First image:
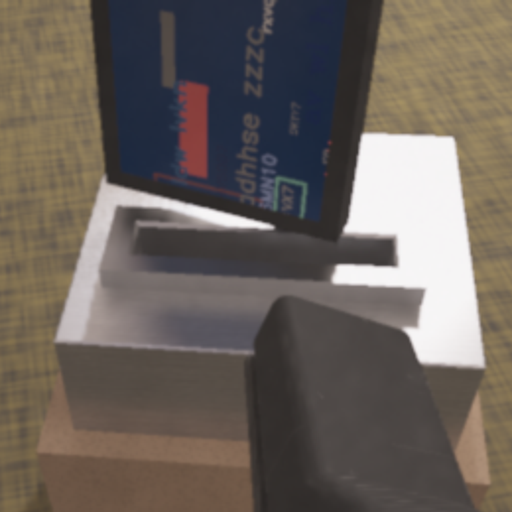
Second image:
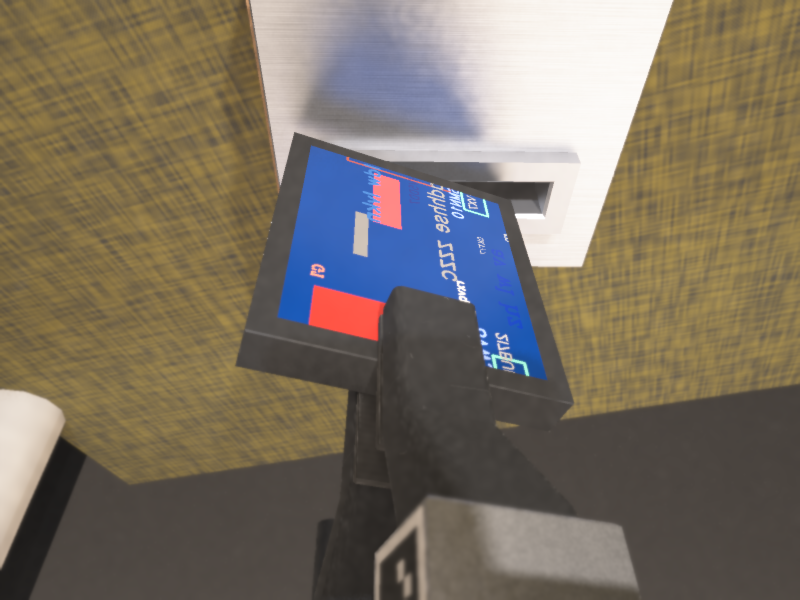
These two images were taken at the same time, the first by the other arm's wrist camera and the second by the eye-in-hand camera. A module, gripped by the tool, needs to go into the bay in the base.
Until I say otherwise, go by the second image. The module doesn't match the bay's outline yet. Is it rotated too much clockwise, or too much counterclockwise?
It's rotated too much clockwise.

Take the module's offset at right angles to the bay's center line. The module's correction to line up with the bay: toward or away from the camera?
Away

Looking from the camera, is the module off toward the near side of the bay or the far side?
Near side

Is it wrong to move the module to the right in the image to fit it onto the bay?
No

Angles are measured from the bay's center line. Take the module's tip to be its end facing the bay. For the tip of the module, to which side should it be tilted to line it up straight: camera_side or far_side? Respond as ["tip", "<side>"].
["tip", "camera_side"]
